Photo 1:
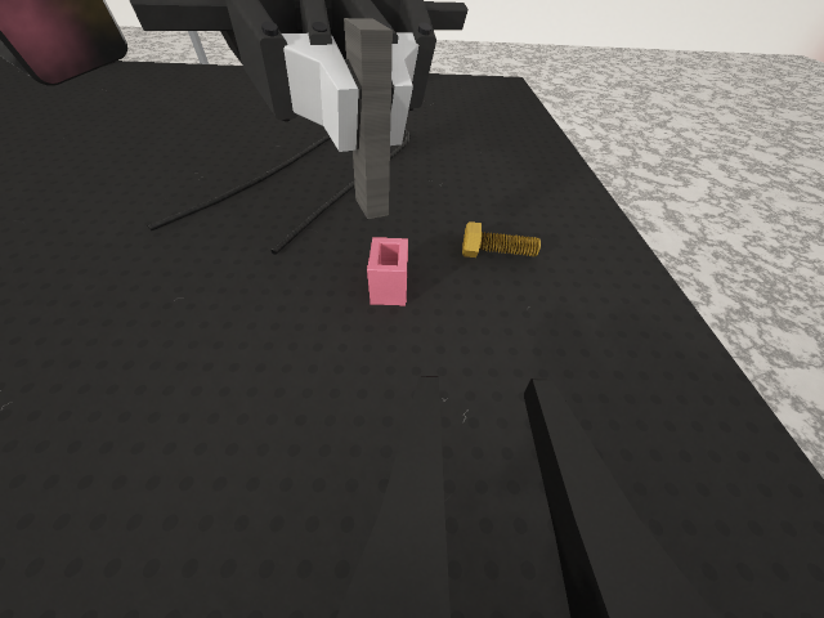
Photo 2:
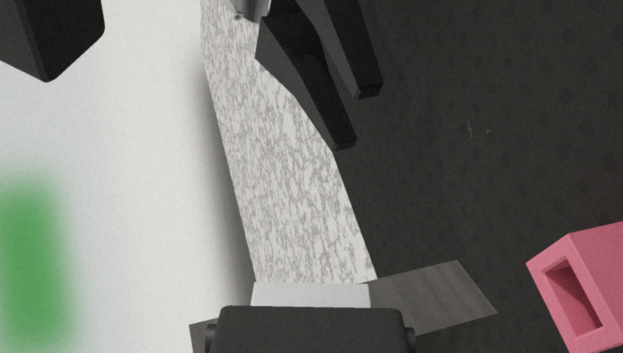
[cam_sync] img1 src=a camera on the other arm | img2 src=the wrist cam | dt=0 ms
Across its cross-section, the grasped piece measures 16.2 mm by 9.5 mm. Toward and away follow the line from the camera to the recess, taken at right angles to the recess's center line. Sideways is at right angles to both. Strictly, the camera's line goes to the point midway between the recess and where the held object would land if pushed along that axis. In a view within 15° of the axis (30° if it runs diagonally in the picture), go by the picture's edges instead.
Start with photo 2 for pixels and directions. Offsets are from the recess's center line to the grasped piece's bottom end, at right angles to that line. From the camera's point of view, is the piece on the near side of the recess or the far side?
The near side.
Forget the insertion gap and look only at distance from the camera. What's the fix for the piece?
Move it away from the camera.
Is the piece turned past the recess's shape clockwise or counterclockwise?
counterclockwise
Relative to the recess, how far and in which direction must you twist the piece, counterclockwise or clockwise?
Twist it 26° clockwise.
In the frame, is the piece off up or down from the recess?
up
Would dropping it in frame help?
Yes
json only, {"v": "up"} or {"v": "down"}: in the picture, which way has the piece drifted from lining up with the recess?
{"v": "up"}
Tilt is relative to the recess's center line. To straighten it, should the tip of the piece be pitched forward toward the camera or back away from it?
The tip should be pitched back away from the camera.
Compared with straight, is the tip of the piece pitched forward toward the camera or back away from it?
The tip is pitched forward toward the camera.
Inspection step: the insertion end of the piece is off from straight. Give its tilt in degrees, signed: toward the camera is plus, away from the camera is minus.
2°
